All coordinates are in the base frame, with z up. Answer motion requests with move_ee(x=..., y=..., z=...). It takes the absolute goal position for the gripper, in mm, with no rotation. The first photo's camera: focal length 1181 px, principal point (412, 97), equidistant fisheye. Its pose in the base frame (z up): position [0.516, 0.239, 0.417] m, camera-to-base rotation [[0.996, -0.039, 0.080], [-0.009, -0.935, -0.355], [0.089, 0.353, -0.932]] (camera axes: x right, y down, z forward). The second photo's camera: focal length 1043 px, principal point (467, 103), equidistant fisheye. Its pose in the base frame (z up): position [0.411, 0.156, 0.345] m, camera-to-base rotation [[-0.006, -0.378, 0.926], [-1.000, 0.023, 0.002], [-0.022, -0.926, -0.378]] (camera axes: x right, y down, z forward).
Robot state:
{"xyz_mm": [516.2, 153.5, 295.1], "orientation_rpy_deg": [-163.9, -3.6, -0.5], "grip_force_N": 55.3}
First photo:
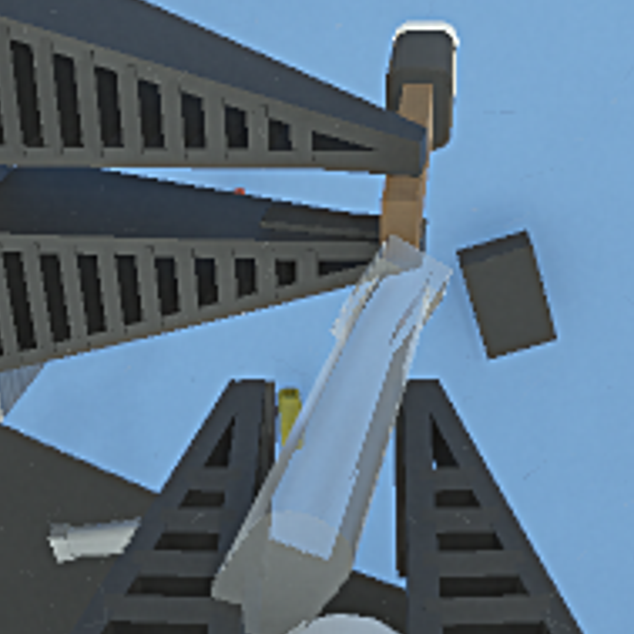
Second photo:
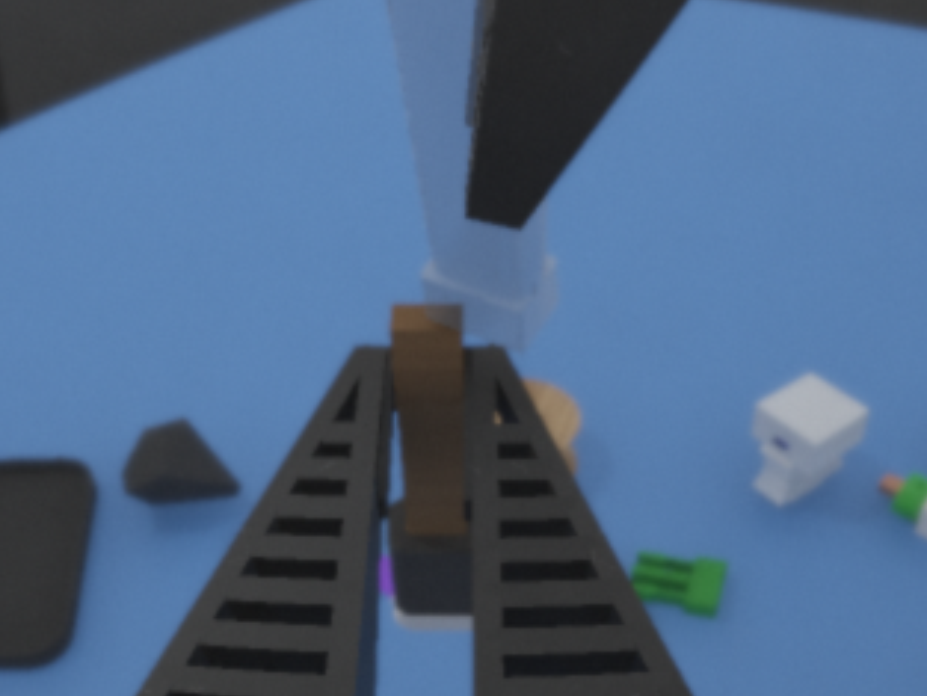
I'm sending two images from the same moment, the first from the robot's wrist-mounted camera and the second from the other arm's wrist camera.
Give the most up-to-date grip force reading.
55.3 N
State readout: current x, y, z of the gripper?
[516.2, 153.5, 295.1]
